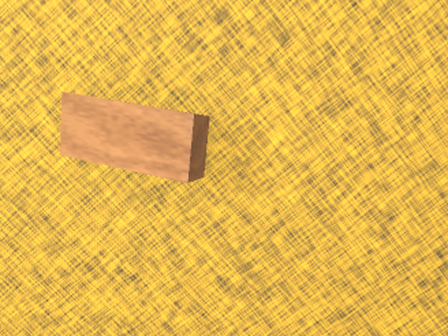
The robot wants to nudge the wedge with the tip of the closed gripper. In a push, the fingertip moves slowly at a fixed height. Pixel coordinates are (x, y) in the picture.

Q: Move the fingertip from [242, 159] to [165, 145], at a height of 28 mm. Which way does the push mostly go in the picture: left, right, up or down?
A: left

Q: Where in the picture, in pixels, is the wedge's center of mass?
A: [148, 139]

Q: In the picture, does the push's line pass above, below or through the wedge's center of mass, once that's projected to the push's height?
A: Through it

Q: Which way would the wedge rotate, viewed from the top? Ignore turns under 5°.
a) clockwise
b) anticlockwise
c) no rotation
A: c
